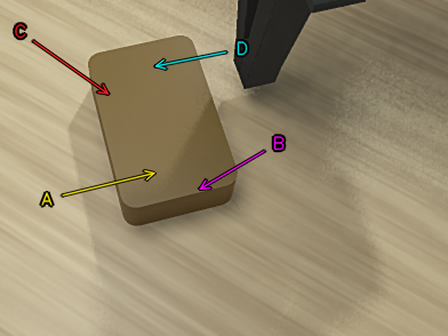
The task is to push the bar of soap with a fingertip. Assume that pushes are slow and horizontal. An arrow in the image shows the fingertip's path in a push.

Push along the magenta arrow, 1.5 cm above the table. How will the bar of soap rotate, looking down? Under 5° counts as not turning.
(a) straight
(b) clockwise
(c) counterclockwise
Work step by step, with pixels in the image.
The push goes from [264, 151] to [200, 188].
In the image, it goes mostly left.
The center of mass is at [159, 127].
The push's line passes below the center of mass.
Pushing left, below the center of mass, turns it clockwise.
Answer: b
